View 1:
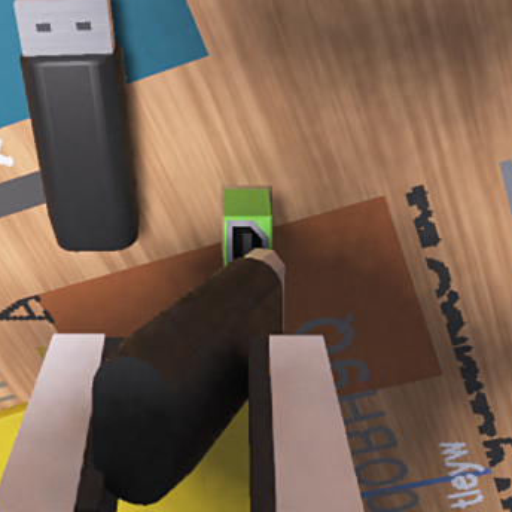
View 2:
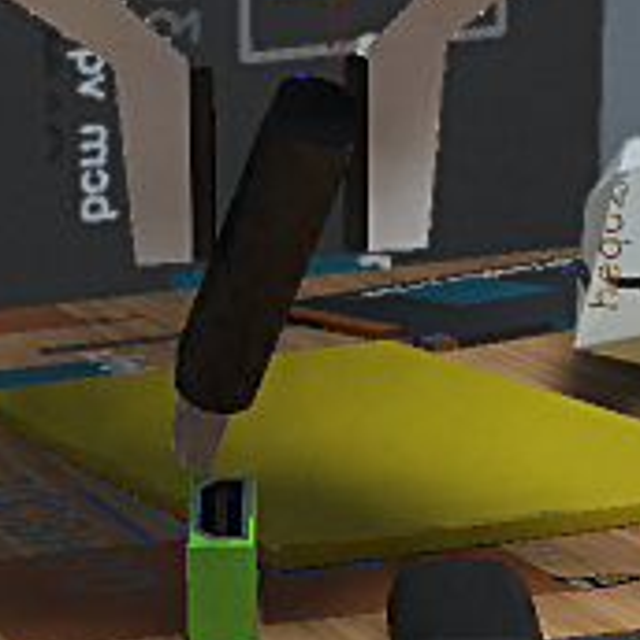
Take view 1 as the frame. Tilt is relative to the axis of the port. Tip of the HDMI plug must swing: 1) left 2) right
1
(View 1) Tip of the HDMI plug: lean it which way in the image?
Left
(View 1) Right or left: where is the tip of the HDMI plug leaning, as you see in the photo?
right
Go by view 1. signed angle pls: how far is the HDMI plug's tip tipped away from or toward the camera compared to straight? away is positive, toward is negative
+9°
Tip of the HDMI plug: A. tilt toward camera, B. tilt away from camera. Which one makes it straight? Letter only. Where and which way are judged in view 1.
A
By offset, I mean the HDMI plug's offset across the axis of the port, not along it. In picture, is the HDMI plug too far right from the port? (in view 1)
Yes
